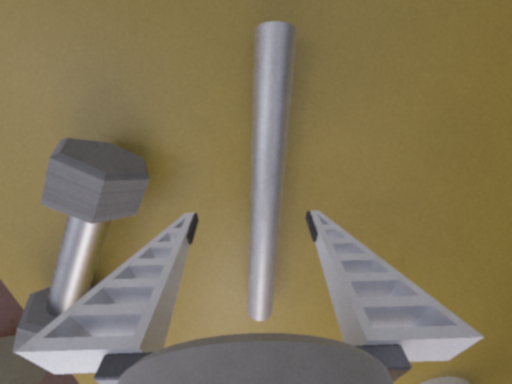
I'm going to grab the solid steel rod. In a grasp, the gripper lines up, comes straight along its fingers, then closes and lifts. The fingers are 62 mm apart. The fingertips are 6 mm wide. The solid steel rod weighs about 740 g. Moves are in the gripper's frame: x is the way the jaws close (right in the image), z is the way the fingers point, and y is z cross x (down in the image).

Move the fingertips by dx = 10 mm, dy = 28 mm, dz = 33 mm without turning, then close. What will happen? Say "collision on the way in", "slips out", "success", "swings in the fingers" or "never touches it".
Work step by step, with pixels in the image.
Open fingertips: (226, 215) and (304, 213)
Their height above the table: 8 mm
Way in: clear.
The fingers overlap it by 17 mm from their tips.
Width at the pads: 23 mm
Once gripped, the pads press on it head-on.
Weight: about 740 g
Center of mass: (265, 202)
The pads can hold that.
Answer: success

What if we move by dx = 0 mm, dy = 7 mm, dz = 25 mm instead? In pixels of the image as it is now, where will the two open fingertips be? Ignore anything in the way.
(207, 200) and (296, 198)

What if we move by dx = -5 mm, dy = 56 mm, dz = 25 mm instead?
(208, 246) and (283, 244)
